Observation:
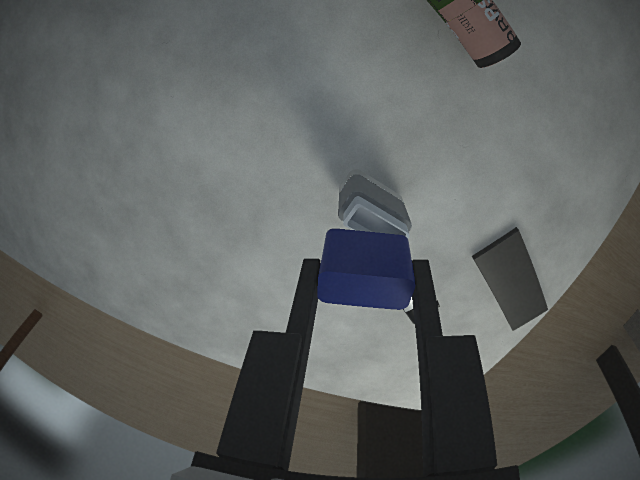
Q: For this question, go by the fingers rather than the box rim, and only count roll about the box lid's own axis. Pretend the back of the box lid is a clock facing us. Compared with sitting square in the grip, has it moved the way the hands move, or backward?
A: It has moved the way the hands move, 6.7°.
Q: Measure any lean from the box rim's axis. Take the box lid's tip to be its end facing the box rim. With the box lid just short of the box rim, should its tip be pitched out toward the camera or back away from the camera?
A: Back away from the camera
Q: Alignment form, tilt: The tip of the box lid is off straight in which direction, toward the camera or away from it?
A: The tip is off straight by 5.4° toward the camera.
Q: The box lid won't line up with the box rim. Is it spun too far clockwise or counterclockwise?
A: It's spun 27.6° too far counterclockwise.
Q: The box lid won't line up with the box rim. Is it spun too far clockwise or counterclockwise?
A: It's spun 27.6° too far counterclockwise.
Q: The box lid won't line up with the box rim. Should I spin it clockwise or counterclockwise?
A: Spin it 27.6° clockwise.
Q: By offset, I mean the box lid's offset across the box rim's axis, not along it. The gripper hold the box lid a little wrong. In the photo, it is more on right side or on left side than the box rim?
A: Left side
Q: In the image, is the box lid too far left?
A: Yes
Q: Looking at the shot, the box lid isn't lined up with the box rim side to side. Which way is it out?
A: Left
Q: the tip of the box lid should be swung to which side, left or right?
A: left
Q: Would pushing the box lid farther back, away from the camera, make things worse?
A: No
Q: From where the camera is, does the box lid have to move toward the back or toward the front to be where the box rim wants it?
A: back
